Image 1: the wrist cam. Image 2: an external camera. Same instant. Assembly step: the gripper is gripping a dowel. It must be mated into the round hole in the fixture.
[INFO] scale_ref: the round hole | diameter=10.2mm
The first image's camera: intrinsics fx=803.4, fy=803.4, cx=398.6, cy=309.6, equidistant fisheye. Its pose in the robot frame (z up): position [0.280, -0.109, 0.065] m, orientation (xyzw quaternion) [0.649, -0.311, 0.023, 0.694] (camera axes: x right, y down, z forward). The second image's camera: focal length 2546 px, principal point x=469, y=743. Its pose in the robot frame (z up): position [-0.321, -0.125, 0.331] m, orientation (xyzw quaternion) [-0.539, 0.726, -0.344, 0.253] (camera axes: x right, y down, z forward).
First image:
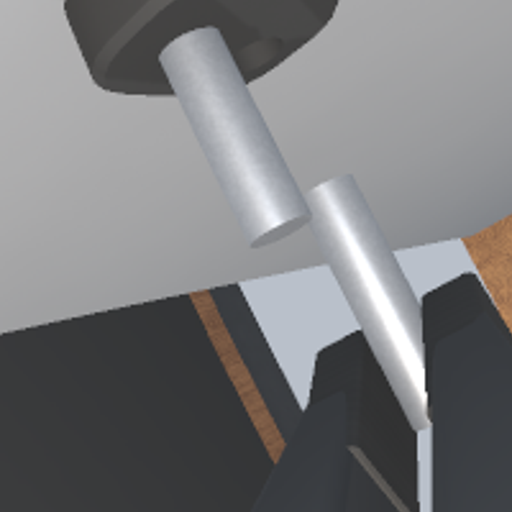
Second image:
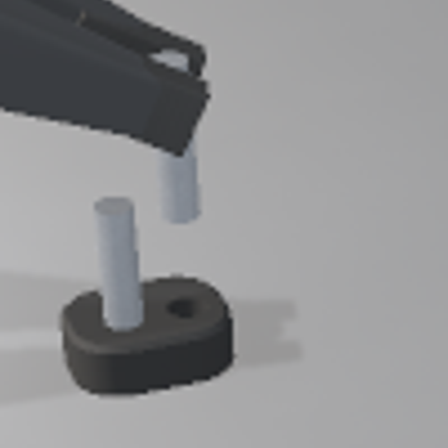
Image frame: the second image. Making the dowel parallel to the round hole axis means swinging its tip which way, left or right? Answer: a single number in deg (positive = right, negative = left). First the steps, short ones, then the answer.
Tip at x=180, y=214
30 mm back along its center line: x=170, y=98
If it were straight, that would be at x=171, y=98
The difference has a component of 0.9 px left
At about 4.31 px/mm, that's 0.9 / 4.31 = 0.2 mm
Its back end leans asin(0.2 / 30) = 0° that way
Final answer: 0
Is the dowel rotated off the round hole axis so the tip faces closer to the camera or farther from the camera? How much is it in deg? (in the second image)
0°
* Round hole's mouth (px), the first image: x=255, y=55
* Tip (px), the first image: x=325, y=189
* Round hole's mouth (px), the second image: x=187, y=307
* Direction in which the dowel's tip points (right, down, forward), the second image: [0.00, 0.77, 0.64]
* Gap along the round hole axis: 25.3 mm
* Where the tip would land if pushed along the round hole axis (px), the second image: x=187, y=307
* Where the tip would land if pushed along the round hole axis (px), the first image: x=255, y=55
